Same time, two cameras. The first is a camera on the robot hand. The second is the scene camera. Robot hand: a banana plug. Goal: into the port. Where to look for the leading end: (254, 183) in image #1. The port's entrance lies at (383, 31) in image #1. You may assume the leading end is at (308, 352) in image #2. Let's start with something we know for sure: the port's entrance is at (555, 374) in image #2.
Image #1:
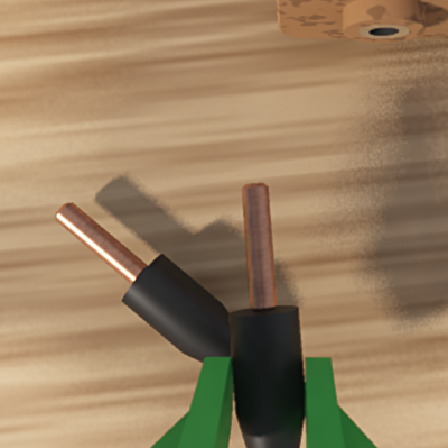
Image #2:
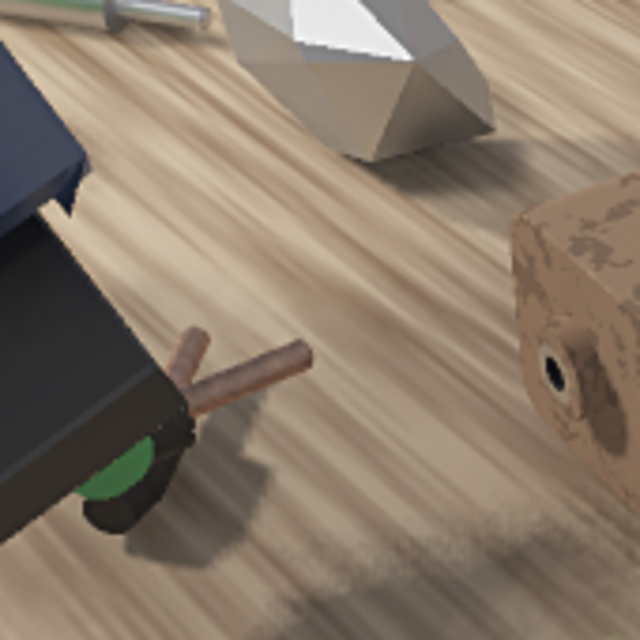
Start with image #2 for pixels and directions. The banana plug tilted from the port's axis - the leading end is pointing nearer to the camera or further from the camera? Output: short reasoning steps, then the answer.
If it were straight, the banana plug would be seen about 74° from end-on
It's seen about 70° from end-on
Its back end leans 74 - 70 = 4° nearer to the camera, so its leading end points further from the camera
So: Further
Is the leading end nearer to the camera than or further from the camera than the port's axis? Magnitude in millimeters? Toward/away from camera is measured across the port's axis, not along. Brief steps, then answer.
Image #2: leading end at (308, 352), port at (555, 374)
Image #1: leading end at (254, 183), port at (383, 31)
Let g be the gap along the axis, d the offset away from image #2's camera, and s the offset downward in image #2
s ≈ -13.2 mm
In image #2 it looks 27.1 mm out along the axis: 0.93 g + 0.37 d + 0.01 s = 27.1
In image #1 it looks -19.2 mm across the axis (right is positive): -0.87 d + 0.49 s = -19.2
Solving: g = 23.5 mm, d = 14.6 mm
So: Further, 14.6 mm
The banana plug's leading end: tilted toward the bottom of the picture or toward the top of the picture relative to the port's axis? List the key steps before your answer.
Leading end at (308, 352)
10 mm back along its center line: (235, 382)
If it were straight, that would be at (232, 380)
The difference has a component of 3.8 px toward the bottom of the picture
At about 8.31 px/mm, that's 3.8 / 8.31 = 0.5 mm
Its back end leans asin(0.5 / 10) = 3° that way, so its leading end points toward the top of the picture
So: Up
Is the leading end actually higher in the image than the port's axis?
Yes
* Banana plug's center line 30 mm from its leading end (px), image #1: (270, 399)
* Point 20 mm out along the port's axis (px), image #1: (386, 160)
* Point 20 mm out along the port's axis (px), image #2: (407, 431)
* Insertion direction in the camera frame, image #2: [0.83, -0.34, 0.45]
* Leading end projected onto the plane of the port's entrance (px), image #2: (477, 290)
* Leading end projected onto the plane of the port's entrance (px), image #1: (256, 28)
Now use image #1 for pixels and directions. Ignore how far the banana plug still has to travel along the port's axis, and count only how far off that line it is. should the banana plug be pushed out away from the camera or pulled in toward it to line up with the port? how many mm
pushed out away from the camera, 2.3 mm
